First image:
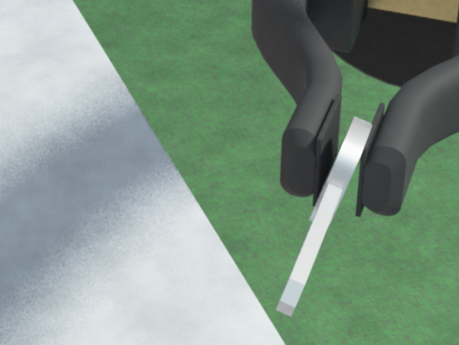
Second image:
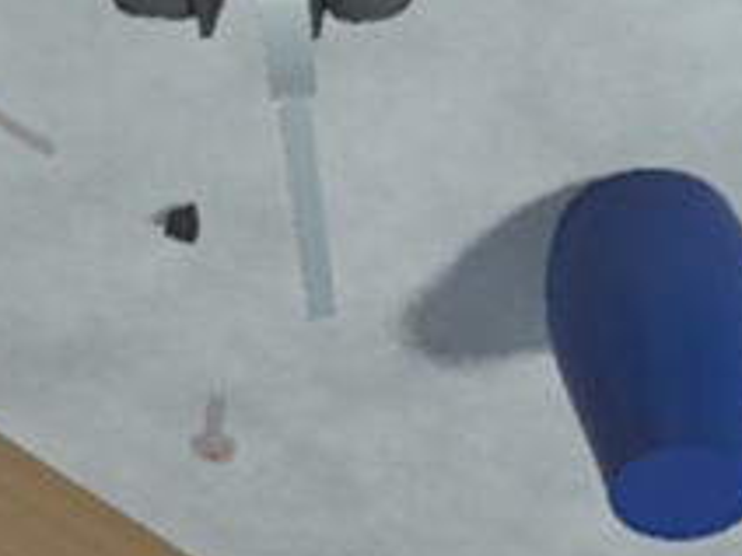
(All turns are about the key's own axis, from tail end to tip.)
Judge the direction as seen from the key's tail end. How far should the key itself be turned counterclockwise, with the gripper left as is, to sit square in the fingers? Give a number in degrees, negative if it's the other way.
-15
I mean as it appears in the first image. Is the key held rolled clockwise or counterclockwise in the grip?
Clockwise
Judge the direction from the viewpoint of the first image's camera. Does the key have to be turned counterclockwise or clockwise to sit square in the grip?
Counterclockwise
